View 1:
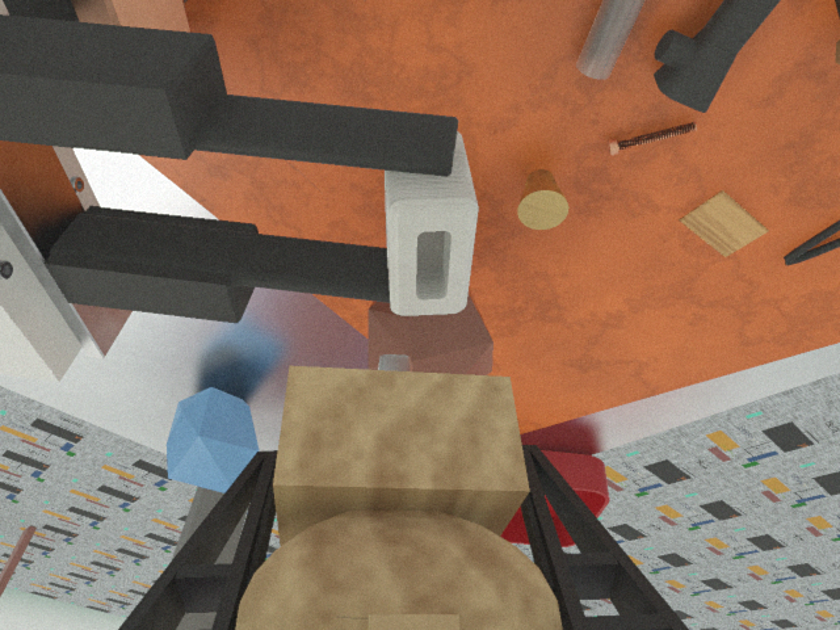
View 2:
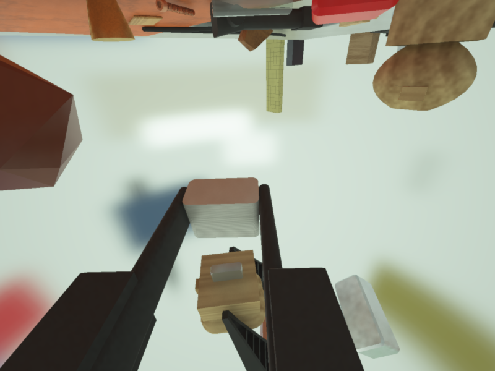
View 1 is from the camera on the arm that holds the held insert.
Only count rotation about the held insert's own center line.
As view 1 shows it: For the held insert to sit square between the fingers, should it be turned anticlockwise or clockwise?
Anticlockwise
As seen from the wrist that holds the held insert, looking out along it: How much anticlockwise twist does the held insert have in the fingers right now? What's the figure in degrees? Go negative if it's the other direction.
-7
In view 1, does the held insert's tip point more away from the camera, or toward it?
Away
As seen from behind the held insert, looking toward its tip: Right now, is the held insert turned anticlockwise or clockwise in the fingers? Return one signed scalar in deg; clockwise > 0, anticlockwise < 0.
7
